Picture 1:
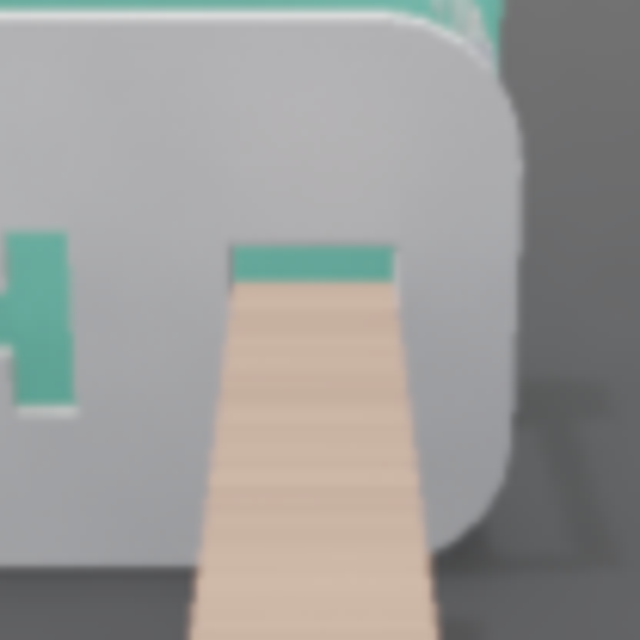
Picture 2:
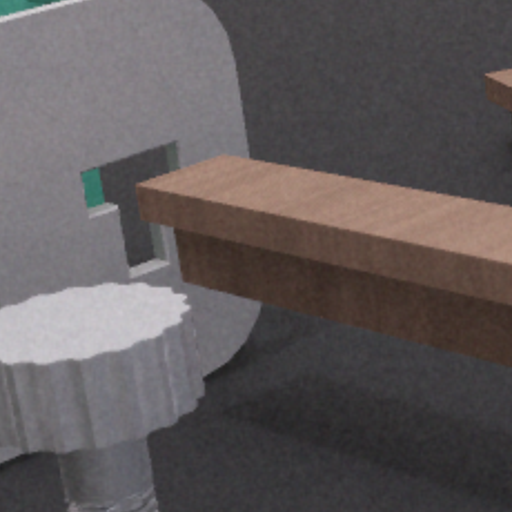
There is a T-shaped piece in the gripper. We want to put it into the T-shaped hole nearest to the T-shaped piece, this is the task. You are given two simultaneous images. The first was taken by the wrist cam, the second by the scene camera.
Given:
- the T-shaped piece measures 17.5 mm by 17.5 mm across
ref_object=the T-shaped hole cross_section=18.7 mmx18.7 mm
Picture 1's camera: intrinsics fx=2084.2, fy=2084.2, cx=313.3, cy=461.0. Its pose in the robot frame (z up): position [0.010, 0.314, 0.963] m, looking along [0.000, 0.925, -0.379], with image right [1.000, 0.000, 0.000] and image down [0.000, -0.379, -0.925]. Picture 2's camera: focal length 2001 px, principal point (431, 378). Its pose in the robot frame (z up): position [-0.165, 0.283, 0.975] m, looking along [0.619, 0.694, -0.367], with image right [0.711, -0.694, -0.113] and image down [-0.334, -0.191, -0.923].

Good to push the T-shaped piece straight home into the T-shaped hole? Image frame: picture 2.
Yes. It's lined up and straight, so slide it straight in.
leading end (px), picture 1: (313, 359)
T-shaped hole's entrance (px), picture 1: (313, 324)
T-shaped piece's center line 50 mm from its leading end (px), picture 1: (313, 548)
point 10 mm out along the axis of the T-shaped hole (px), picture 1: (313, 353)
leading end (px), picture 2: (189, 223)
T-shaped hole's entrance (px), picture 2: (140, 213)
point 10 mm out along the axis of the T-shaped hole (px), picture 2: (178, 222)
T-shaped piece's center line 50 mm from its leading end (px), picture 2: (407, 272)
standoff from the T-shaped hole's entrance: 12.9 mm
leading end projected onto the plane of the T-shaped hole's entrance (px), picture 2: (140, 212)
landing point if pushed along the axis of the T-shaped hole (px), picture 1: (313, 322)
